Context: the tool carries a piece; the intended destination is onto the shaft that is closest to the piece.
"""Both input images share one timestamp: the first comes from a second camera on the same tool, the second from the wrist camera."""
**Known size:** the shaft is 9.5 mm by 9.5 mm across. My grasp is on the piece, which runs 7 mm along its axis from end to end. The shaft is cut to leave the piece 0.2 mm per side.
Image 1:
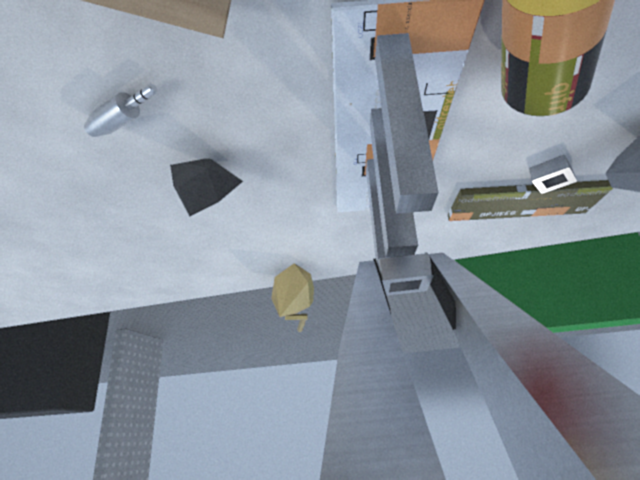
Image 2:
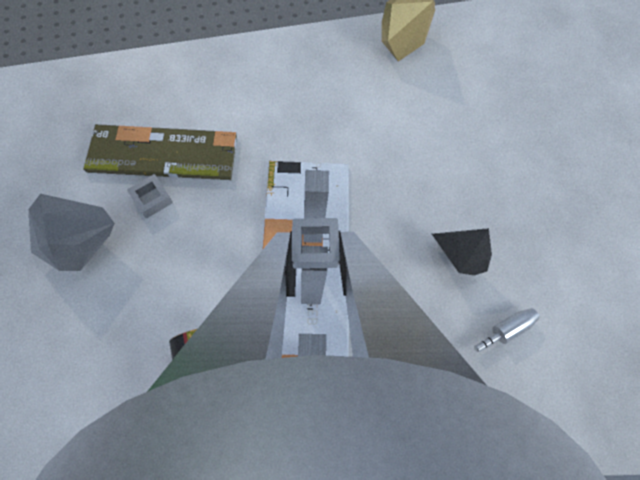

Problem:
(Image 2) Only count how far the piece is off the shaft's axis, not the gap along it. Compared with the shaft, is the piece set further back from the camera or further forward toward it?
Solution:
Further back

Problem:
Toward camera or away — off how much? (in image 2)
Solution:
3 mm away from the camera.

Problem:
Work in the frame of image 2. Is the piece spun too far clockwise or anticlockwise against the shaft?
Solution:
anticlockwise

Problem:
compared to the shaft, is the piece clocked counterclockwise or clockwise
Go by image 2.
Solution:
counterclockwise

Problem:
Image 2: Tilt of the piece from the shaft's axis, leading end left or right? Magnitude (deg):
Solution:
2° right

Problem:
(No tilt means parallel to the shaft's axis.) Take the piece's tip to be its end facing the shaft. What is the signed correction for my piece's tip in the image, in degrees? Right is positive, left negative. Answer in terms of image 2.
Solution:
-2°
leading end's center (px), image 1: (401, 264)
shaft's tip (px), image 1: (401, 252)
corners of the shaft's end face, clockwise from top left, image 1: (388, 247), (418, 245), (413, 256), (385, 258)
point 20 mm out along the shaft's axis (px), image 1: (409, 312)
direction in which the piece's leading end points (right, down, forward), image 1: [-0.08, -0.90, 0.42]
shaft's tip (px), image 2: (314, 258)
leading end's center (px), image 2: (315, 247)
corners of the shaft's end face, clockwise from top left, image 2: (302, 245), (328, 246), (327, 271), (301, 270)
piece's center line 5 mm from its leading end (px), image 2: (315, 242)
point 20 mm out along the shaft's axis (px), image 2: (316, 238)
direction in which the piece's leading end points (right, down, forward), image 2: [0.00, 0.36, 0.93]
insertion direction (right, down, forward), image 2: [-0.04, 0.36, 0.93]
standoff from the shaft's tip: 3 mm
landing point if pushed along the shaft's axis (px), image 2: (315, 249)
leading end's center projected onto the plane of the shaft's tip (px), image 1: (400, 255)
